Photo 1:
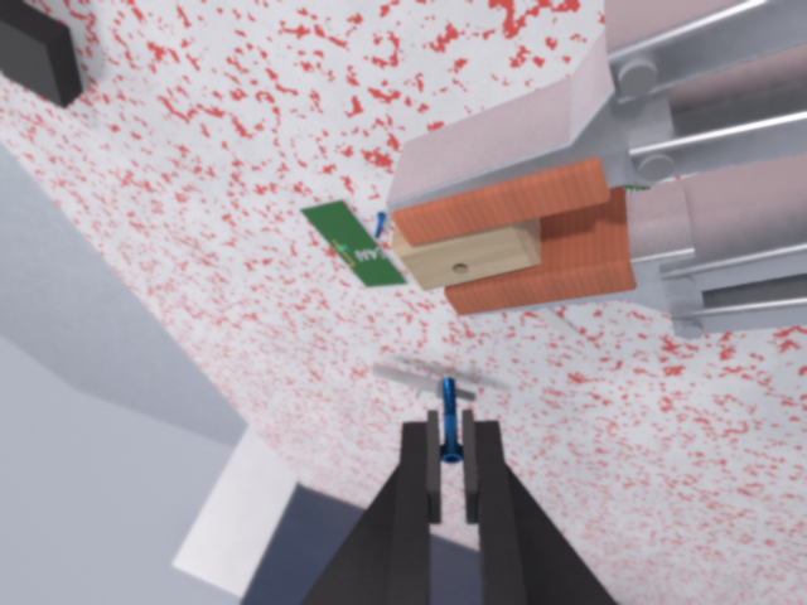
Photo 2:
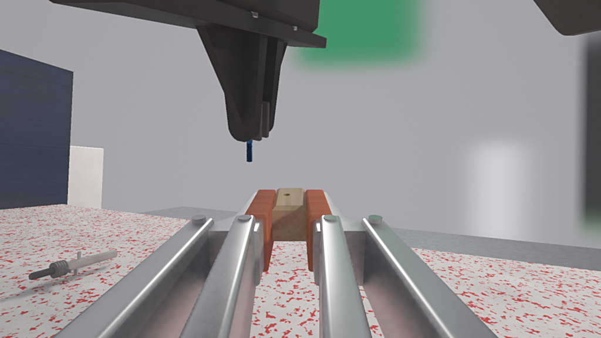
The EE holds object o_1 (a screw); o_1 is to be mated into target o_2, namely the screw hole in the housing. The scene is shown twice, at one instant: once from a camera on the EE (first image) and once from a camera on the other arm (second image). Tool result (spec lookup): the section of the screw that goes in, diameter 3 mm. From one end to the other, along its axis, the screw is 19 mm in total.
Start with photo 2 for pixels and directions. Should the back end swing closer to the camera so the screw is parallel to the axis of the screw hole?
no
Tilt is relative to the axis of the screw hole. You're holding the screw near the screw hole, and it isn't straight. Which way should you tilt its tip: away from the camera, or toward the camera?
toward
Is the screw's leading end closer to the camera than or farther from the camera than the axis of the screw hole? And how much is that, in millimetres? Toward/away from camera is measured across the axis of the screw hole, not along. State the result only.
farther, 11.9 mm
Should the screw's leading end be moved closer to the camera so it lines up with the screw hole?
yes
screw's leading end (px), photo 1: (449, 381)
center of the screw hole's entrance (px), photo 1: (460, 269)
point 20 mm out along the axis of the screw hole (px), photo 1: (453, 350)
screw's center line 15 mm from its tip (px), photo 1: (451, 442)
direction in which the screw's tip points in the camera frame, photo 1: [0.03, -0.70, 0.71]
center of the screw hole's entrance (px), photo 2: (286, 194)
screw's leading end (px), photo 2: (249, 161)
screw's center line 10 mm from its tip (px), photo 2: (249, 141)
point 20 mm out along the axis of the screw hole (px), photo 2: (286, 153)
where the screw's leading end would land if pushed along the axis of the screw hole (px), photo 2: (250, 188)
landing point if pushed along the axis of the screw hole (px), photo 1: (453, 329)
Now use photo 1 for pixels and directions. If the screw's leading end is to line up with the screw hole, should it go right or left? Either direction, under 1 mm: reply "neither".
neither
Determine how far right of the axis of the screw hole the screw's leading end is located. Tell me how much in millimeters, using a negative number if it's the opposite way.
-0.4
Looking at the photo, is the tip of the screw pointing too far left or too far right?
It's pointing too far left.
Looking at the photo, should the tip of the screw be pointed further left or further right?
It should be pointed further right.
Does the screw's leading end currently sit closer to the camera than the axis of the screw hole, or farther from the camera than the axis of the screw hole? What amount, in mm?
farther, 21.1 mm
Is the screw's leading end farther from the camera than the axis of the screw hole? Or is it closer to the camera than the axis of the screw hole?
farther
